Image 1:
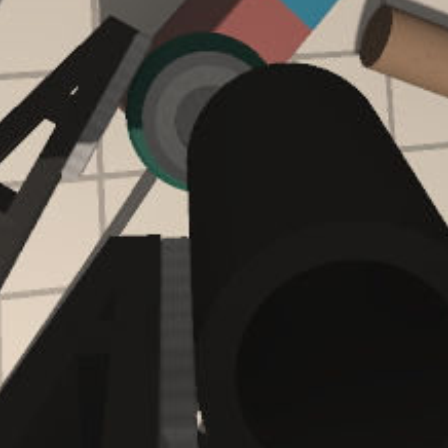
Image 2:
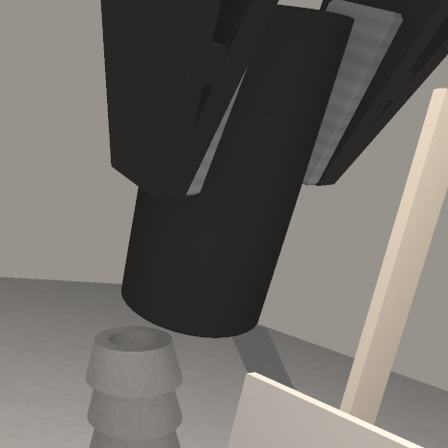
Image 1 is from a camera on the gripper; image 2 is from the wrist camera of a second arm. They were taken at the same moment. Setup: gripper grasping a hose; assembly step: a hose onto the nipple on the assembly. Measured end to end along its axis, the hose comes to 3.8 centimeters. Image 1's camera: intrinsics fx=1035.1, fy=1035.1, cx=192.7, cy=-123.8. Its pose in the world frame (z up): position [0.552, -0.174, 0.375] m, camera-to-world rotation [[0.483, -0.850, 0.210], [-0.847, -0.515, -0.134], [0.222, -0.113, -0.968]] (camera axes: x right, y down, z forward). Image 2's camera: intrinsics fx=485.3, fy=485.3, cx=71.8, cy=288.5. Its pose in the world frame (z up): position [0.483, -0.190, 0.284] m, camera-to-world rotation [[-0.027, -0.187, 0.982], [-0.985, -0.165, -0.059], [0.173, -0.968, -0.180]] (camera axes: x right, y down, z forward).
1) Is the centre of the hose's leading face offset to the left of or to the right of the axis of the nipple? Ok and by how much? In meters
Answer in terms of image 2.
Right, 0.0083 m
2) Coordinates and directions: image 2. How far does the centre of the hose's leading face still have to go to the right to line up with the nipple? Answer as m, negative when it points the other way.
-0.0083
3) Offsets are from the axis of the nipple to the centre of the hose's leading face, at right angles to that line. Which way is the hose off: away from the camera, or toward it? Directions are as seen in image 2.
away
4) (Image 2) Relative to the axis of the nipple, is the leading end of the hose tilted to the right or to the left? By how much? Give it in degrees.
Left, 11°
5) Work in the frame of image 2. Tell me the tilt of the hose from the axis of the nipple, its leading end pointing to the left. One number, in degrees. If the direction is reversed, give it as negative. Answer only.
11
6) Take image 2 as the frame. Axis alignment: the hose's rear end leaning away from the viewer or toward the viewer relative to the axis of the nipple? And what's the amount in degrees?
Toward, 12°
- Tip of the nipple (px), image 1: (209, 120)
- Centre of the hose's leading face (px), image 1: (287, 160)
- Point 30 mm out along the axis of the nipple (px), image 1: (220, 138)
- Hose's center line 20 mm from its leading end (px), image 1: (314, 247)
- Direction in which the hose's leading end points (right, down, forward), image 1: [-0.02, -0.09, 1.00]
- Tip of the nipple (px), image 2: (132, 338)
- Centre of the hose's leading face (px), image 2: (188, 302)
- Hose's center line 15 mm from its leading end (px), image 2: (211, 206)
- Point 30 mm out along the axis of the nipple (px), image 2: (129, 132)
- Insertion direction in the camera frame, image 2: [0.04, 0.97, 0.23]
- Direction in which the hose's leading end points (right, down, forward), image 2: [-0.10, 0.89, 0.45]
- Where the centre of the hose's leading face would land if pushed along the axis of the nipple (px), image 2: (187, 334)
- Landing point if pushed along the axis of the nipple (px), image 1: (282, 156)
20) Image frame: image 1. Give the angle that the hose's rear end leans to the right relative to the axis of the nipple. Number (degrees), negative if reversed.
1
